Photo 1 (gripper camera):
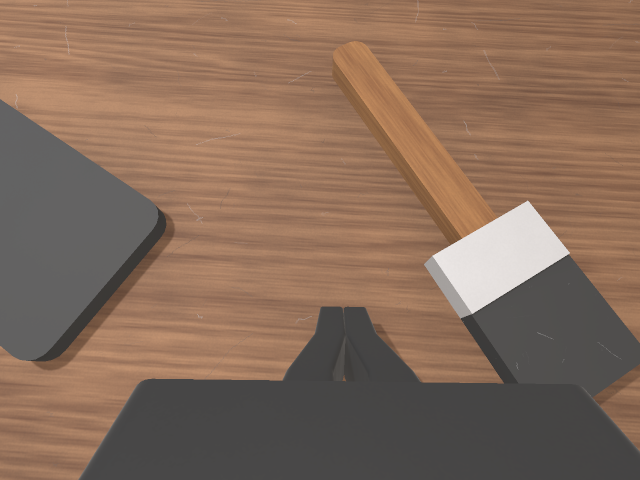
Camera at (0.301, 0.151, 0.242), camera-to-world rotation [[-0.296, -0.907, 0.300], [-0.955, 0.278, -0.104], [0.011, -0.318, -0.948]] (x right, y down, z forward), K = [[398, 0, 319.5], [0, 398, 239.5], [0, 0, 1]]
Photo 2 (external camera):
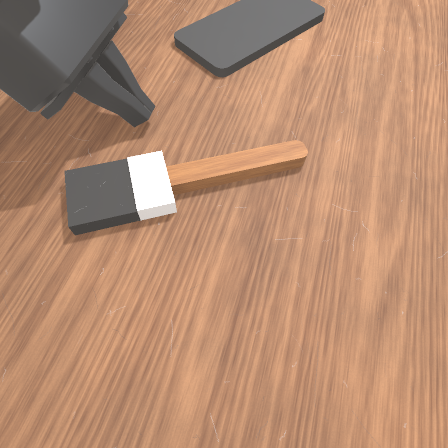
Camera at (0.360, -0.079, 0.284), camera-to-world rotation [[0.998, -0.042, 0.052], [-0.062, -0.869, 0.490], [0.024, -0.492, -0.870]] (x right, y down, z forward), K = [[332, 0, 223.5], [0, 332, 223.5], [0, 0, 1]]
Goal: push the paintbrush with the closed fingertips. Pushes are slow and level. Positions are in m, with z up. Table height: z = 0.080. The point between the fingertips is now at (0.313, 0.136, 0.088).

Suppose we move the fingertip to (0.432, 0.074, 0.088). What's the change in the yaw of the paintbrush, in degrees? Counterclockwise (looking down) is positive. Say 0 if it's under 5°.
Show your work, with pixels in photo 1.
The push goes from (342, 329) to (387, 52).
In photo 1, it goes mostly up.
The center of mass is at (475, 234).
The push's line passes left of the center of mass.
Pushing up, left of the center of mass, turns it clockwise.
Answer: -16

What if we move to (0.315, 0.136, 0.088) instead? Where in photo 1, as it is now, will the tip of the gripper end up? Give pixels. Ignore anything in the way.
(341, 325)

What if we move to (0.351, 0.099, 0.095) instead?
(402, 206)

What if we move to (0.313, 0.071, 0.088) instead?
(496, 280)
